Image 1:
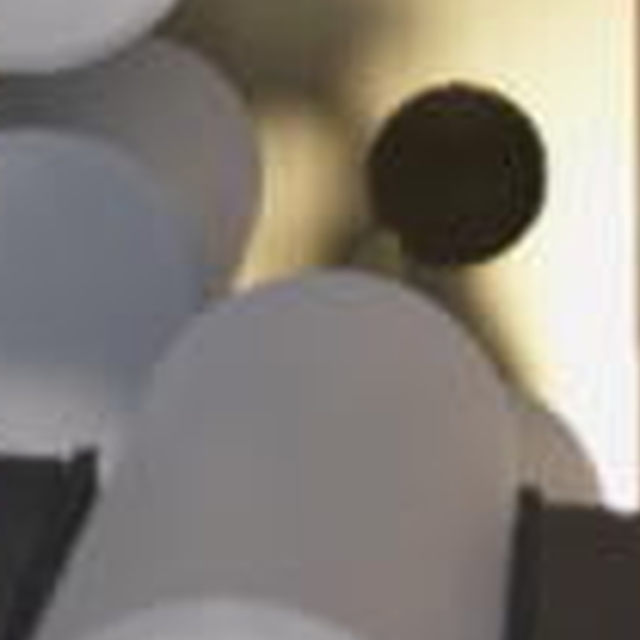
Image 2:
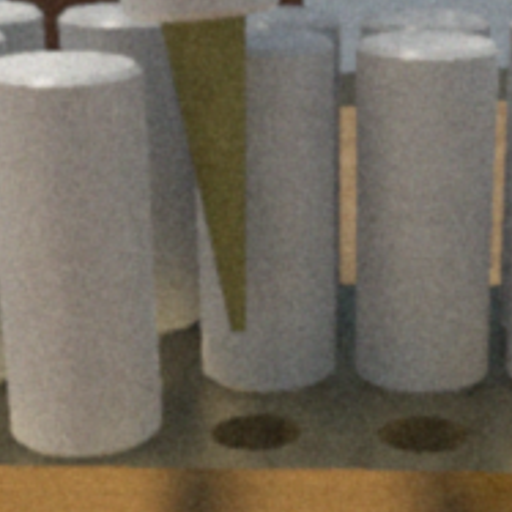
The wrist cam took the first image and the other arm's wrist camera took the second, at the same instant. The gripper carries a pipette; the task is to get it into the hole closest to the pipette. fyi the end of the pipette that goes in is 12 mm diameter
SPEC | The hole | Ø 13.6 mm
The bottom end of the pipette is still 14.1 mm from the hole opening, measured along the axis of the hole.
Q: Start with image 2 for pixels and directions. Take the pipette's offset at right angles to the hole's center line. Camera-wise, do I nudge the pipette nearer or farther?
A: nearer
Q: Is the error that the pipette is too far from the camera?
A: Yes
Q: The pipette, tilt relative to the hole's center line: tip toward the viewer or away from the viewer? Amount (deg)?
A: toward, 3°
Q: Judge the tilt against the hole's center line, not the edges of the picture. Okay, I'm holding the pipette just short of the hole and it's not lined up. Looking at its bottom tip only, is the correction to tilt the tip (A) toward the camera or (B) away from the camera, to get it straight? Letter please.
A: B
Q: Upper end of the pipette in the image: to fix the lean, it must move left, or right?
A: right
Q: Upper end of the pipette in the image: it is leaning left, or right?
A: left
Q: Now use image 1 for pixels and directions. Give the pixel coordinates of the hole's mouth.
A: (459, 174)
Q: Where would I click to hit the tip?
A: (383, 246)
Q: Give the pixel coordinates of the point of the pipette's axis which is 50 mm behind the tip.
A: (320, 481)
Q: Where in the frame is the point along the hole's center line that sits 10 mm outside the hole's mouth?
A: (458, 196)
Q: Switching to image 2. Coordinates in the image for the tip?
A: (238, 330)
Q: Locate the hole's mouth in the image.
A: (256, 432)
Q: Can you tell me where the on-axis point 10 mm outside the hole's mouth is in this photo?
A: (254, 369)
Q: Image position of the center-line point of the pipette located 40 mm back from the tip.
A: (207, 55)
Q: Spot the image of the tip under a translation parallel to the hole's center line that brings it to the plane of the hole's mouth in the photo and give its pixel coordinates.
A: (241, 417)
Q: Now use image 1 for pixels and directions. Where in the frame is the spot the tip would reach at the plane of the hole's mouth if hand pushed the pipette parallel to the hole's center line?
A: (387, 213)
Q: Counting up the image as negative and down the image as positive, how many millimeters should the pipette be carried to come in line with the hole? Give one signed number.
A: -3 mm
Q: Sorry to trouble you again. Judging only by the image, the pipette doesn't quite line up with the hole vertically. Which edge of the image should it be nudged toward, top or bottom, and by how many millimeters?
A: Top, 3 mm
